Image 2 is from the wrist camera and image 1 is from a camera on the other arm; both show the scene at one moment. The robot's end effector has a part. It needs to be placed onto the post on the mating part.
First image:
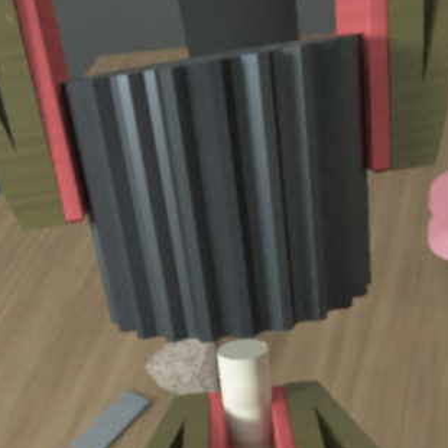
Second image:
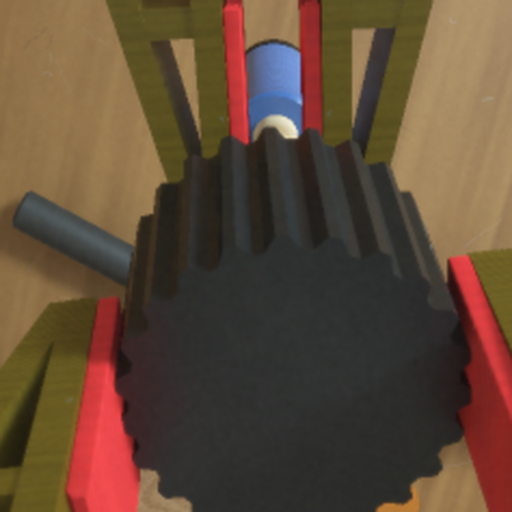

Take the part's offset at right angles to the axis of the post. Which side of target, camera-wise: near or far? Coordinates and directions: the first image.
Near.

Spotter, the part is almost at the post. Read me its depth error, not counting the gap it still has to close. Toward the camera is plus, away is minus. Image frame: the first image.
+2.6 mm

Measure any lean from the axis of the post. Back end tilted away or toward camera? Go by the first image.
away

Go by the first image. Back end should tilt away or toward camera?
toward

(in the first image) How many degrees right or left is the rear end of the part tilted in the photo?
2° left.
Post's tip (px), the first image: [242, 349]
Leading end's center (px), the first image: [238, 294]
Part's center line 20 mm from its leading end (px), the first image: [214, 101]
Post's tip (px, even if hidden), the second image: [281, 264]
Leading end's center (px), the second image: [280, 272]
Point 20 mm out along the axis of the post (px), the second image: [285, 351]
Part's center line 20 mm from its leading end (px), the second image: [291, 376]
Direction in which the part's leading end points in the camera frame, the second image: [-0.02, -0.58, 0.81]
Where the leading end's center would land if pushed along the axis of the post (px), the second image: [278, 242]
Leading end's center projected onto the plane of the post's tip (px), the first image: [244, 357]
